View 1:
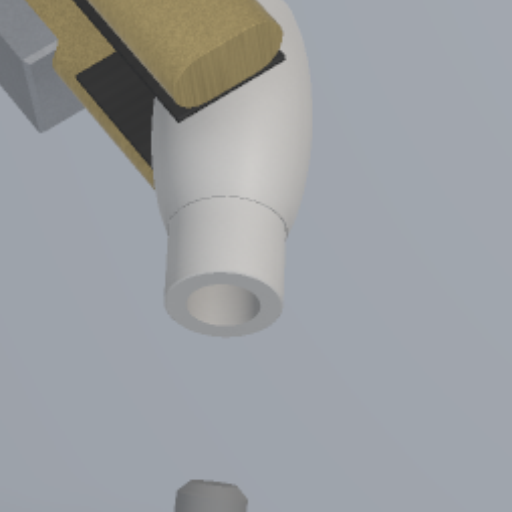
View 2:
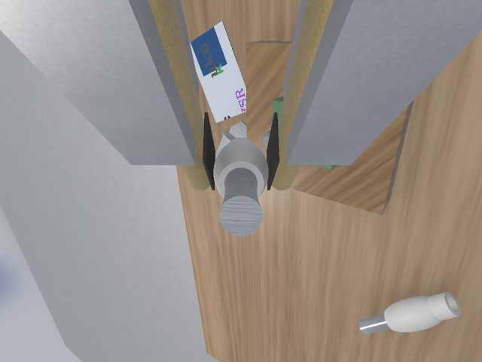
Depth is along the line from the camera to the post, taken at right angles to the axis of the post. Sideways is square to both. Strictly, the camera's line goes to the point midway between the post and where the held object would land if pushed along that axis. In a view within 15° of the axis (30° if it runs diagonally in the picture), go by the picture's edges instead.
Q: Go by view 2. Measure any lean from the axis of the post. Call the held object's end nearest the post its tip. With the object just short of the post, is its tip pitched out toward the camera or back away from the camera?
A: Back away from the camera

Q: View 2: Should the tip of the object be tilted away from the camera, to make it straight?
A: No

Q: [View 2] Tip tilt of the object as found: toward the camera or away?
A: As found, the tip is tilted 34° away from the camera.

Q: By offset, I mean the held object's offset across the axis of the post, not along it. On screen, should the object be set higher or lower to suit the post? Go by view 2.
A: lower
